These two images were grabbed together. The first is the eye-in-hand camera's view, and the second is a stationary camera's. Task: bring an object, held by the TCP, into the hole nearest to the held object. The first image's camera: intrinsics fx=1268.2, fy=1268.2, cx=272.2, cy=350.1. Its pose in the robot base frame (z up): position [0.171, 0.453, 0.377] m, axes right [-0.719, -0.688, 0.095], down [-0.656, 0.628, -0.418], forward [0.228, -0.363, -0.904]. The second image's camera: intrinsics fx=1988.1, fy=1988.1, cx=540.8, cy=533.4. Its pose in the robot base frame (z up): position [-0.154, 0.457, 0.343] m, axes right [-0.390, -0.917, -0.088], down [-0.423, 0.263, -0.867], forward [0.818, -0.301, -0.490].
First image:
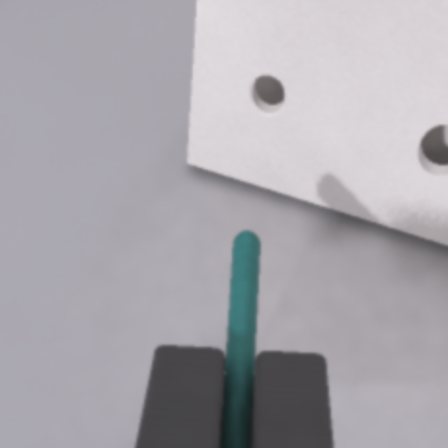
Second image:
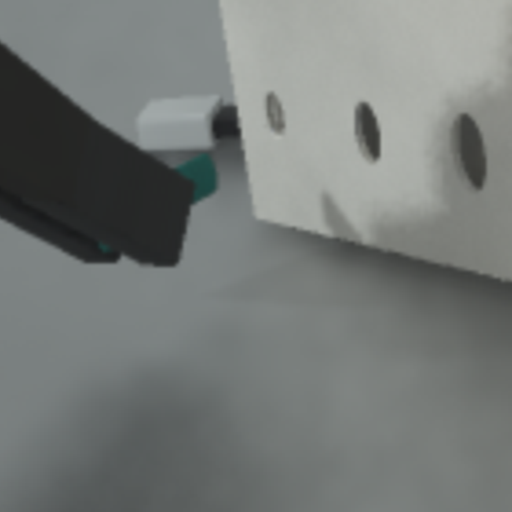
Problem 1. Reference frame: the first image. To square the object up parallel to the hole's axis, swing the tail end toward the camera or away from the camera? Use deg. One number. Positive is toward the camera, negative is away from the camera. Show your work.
If it were straight, the object would be seen about 61° from end-on
It's seen about 58° from end-on
Its tail end leans 61 - 58 = 3° toward the camera, so its leading end points away from the camera
Answer: -3

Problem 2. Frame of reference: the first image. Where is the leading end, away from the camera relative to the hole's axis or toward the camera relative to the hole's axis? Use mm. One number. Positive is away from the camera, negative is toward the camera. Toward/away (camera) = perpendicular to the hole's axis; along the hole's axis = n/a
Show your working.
The first image: leading end at (246, 244), hole at (267, 96)
The second image: leading end at (209, 173), hole at (274, 114)
Let g be the gap along the axis, d the offset away from the first image's camera, and s the offset to the right in the first image
s ≈ 4.8 mm
In the first image it looks 20.7 mm out along the axis: 0.81 g + 0.58 d - 0.01 s = 20.7
In the second image it looks 5.9 mm across the axis (down is positive): 0.88 d + 0.47 s = 5.9
Solving: g = 22.6 mm, d = 4.1 mm
Answer: 4.1

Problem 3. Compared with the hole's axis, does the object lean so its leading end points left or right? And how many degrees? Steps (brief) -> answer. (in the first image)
Leading end at (246, 244)
30 mm back along its center line: (236, 435)
If it were straight, that would be at (179, 428)
The difference has a component of 55.5 px right
At about 7.46 px/mm, that's 55.5 / 7.46 = 7.4 mm
Its tail end leans asin(7.4 / 30) = 14° that way, so its leading end points left
Answer: Left, 14°
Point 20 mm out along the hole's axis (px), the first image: (226, 204)
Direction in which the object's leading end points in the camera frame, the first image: [0.04, -0.89, 0.46]
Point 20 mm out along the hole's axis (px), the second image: (200, 143)
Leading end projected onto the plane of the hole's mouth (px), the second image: (291, 139)
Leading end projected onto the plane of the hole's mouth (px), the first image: (291, 122)

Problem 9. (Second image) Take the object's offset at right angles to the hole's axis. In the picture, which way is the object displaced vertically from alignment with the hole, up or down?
Down
